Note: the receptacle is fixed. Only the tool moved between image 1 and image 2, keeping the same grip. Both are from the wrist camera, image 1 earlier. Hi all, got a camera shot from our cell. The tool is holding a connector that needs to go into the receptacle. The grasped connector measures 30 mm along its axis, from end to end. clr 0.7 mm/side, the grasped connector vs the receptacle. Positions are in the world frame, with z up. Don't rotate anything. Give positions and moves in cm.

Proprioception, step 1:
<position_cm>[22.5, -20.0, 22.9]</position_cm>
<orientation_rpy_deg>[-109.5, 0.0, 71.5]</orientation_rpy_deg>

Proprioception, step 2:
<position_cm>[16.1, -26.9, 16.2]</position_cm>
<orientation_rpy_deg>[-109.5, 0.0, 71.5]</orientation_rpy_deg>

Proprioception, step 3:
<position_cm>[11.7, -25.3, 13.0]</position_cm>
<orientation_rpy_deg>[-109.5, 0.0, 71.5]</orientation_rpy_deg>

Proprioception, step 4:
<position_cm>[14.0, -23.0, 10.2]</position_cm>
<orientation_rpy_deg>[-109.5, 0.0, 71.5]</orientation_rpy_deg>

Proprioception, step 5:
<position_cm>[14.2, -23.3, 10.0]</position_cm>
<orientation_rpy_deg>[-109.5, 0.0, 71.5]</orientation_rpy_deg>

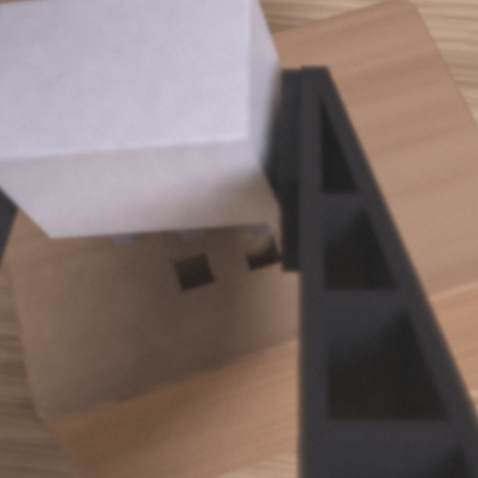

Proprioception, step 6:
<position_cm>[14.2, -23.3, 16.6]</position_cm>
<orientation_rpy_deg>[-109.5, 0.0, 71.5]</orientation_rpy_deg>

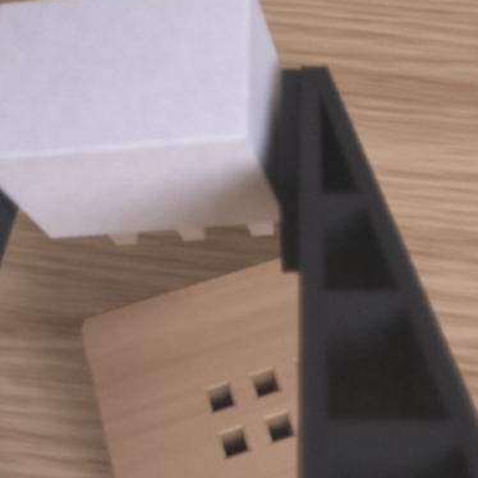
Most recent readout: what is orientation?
[-109.5, 0.0, 71.5]
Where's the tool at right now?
[14.2, -23.3, 16.6]
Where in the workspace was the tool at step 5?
[14.2, -23.3, 10.0]
